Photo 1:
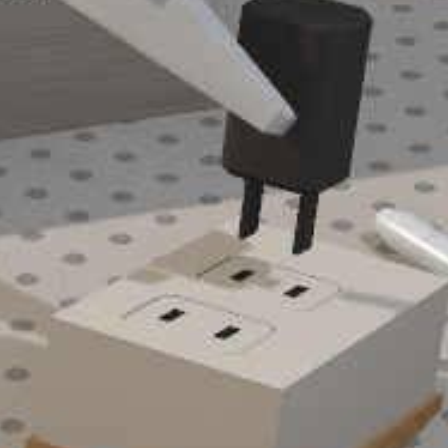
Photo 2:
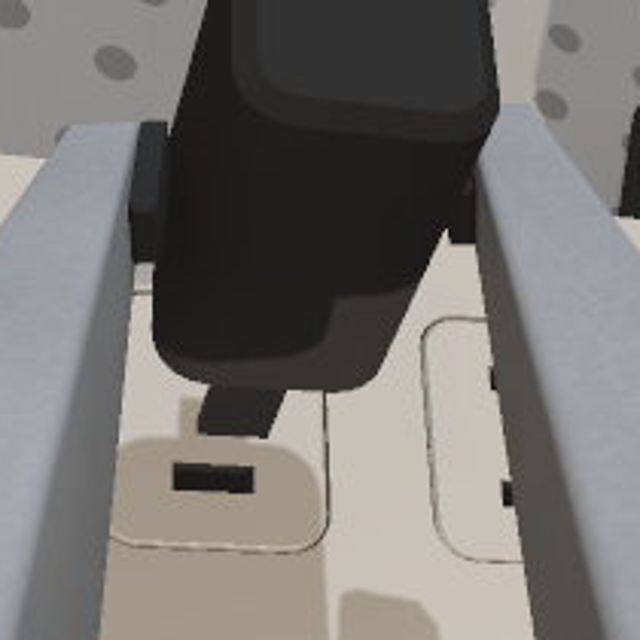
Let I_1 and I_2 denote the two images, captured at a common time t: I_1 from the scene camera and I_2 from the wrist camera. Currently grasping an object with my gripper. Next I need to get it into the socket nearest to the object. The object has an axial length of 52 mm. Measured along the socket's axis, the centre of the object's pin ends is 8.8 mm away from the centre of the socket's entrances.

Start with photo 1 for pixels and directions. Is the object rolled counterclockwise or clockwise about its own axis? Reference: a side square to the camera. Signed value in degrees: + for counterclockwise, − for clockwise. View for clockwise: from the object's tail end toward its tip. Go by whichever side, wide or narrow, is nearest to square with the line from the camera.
-24
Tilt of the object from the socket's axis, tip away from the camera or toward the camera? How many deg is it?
0 degrees
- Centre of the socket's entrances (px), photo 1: [269, 283]
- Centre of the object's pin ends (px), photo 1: [274, 243]
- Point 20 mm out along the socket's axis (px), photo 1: [281, 193]
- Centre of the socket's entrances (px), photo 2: [214, 416]
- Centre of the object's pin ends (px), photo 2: [231, 368]
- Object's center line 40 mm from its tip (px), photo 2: [332, 93]
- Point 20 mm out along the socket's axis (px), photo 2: [258, 298]
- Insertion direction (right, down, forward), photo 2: [-0.31, 0.67, 0.68]
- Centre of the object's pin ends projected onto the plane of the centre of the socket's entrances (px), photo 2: [212, 418]
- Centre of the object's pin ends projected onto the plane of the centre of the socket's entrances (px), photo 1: [268, 282]
